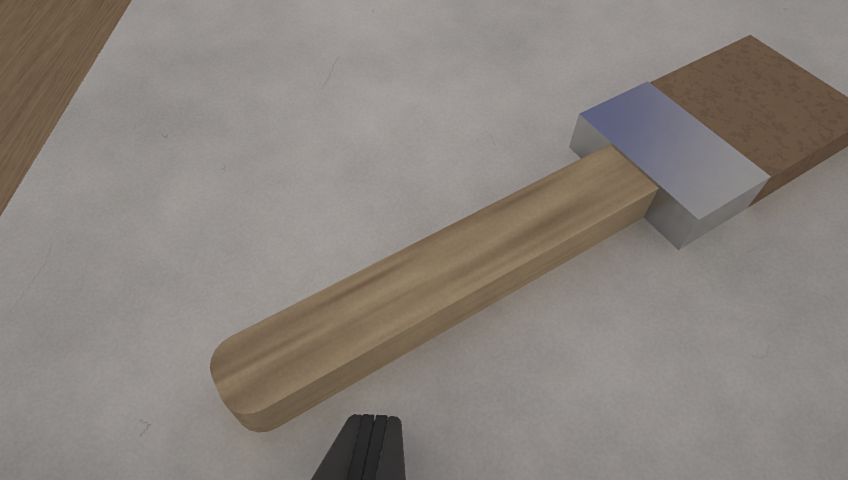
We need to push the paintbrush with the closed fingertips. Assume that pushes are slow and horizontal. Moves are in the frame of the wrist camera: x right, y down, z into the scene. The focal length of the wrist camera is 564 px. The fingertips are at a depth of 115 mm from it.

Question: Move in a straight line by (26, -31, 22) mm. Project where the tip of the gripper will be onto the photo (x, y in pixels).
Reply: (489, 264)

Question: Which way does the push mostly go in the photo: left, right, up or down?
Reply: up

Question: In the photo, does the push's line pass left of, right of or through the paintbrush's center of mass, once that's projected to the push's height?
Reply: Left of it

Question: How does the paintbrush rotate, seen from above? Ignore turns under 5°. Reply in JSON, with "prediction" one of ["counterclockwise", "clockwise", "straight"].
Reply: {"prediction": "clockwise"}
